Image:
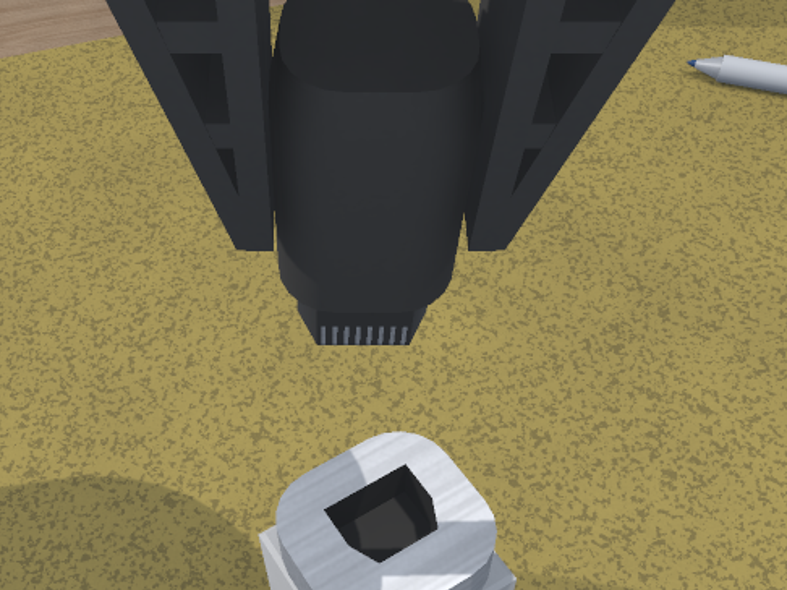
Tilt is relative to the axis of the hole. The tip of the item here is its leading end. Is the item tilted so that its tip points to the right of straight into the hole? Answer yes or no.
no

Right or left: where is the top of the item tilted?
right

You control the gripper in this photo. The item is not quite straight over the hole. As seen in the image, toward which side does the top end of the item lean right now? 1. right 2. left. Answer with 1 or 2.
1

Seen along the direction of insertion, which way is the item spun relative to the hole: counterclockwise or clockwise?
It's spun clockwise.

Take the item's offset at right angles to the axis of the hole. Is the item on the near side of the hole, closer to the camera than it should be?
No

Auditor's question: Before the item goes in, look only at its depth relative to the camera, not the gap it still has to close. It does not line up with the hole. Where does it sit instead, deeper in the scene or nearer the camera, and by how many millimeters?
Deeper in the scene, 1.1 mm

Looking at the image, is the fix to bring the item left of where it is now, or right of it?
The fix is to bring it right.

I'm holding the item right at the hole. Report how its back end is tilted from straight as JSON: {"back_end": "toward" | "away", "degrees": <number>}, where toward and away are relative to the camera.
{"back_end": "toward", "degrees": 4.8}

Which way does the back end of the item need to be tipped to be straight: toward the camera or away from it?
The back end needs to be tipped away from the camera.

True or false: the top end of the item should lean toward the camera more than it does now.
False
